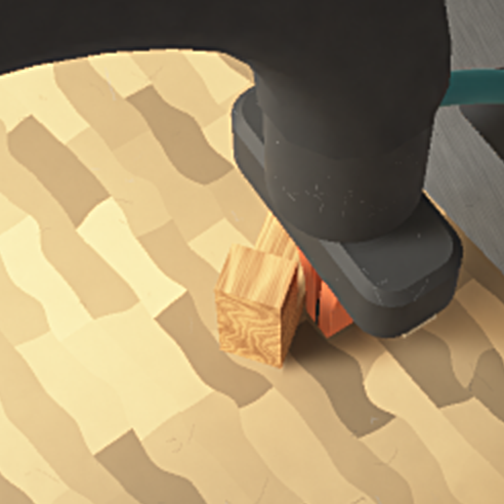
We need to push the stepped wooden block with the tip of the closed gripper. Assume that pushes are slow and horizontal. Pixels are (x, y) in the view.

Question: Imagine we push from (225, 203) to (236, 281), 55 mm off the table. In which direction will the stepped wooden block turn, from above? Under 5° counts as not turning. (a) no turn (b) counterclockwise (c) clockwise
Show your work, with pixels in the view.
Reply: In the view, it goes mostly down.
The center of mass is at (268, 289). Projected to the push's height, it's at (267, 261).
The push's line passes left of the center of mass.
Pushing down, left of the center of mass, turns it counterclockwise.
Answer: b
